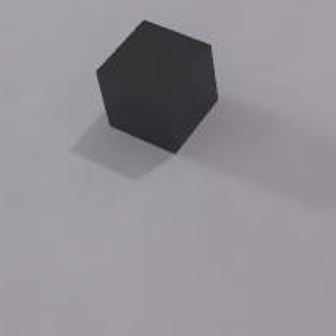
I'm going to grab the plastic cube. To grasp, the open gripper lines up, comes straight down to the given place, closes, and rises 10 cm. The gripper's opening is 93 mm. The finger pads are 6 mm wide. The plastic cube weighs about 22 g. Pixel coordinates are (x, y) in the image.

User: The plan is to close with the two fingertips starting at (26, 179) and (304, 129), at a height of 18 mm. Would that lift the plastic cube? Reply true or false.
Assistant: false
